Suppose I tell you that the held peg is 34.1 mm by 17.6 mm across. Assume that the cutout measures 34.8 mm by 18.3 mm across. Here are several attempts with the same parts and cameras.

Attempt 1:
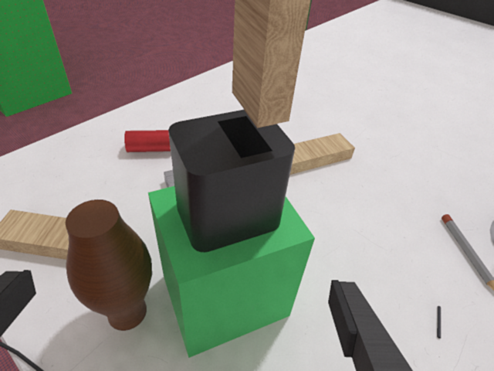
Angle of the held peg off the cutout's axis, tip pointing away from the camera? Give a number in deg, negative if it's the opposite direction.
1

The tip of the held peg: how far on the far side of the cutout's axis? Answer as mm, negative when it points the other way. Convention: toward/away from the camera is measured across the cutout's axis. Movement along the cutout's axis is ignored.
3.6

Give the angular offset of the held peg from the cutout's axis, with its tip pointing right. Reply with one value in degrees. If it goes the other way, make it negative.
0
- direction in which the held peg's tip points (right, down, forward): [-0.06, 0.70, 0.71]

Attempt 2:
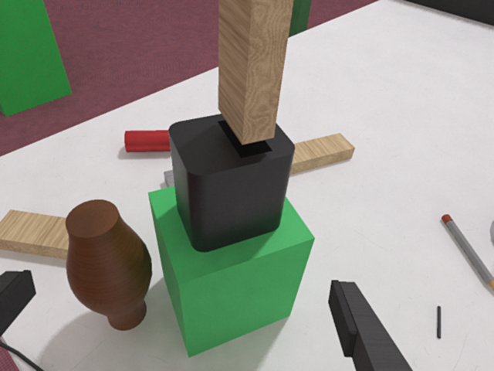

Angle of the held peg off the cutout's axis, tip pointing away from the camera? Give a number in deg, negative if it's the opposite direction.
0

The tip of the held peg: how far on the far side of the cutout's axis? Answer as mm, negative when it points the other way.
0.0

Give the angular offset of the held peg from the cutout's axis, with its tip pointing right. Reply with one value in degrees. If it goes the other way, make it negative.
0
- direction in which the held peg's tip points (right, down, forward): [-0.06, 0.72, 0.70]
